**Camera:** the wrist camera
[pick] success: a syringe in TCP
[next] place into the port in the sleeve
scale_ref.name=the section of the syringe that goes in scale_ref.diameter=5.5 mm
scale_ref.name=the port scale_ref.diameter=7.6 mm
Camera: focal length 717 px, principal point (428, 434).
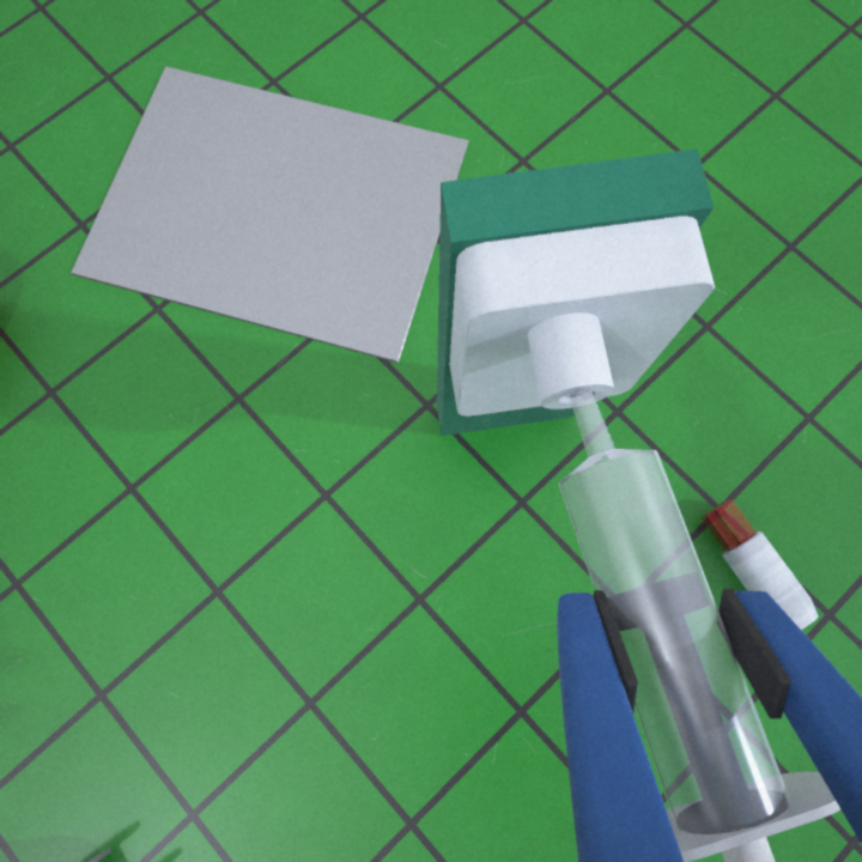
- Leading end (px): (580, 393)
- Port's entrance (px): (577, 397)
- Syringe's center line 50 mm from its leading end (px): (670, 642)
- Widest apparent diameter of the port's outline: 37 px
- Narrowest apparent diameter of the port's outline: 10 px
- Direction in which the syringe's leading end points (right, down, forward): [-0.28, -0.93, 0.25]
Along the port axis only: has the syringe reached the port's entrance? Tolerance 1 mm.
Yes
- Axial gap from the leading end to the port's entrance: 0.5 mm
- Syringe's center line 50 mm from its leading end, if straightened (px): (634, 650)
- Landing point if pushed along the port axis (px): (579, 391)
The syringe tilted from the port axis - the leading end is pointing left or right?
Left
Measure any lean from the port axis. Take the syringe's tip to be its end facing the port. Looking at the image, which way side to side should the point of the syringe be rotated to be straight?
Right
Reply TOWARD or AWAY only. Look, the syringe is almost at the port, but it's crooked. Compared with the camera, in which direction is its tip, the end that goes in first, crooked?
TOWARD
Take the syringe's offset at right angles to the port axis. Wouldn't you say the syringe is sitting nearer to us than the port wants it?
Yes
